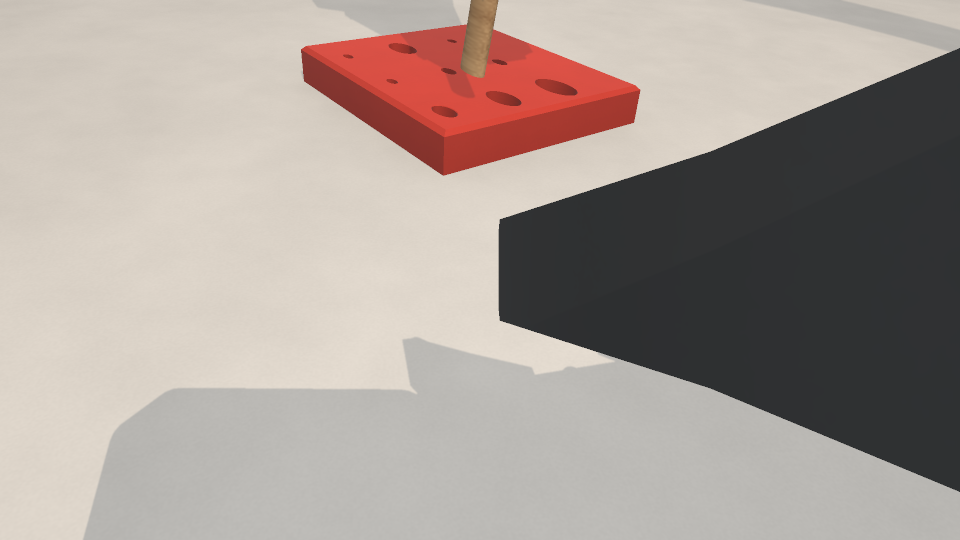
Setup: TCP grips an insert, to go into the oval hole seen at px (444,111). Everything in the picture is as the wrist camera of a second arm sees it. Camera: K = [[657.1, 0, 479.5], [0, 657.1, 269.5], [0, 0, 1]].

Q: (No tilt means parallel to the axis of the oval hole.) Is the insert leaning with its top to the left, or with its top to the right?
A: Top to the right
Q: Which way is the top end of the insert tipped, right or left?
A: It's tipped right.
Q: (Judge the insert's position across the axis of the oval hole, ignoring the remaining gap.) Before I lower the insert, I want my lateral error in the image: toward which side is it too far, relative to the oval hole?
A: The right.
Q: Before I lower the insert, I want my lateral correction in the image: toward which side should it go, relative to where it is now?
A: The left.
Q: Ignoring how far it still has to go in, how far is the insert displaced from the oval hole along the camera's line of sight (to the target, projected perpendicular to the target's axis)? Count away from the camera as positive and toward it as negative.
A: +9.7 mm
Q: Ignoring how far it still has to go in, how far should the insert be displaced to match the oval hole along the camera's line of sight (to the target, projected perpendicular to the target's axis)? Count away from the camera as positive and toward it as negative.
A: -9.7 mm
